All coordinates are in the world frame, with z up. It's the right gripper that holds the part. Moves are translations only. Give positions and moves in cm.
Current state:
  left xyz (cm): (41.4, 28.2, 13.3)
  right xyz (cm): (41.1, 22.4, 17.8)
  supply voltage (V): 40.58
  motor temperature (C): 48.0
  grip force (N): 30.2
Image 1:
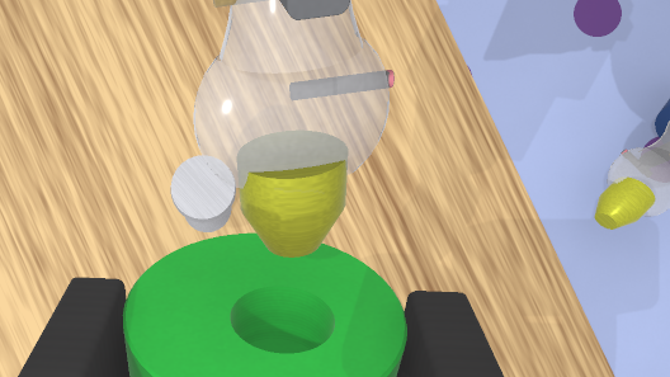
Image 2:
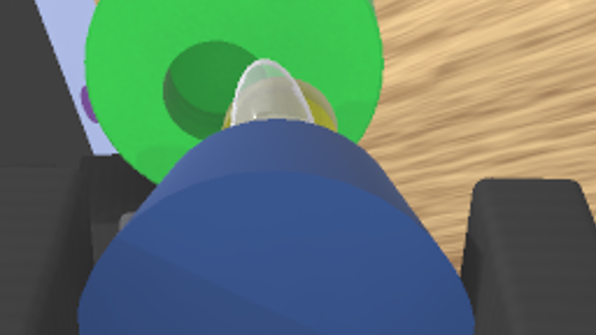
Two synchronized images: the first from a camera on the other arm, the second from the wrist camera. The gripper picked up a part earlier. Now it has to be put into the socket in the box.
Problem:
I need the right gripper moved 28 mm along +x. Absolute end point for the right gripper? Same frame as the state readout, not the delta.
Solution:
(43.9, 22.4, 17.8)
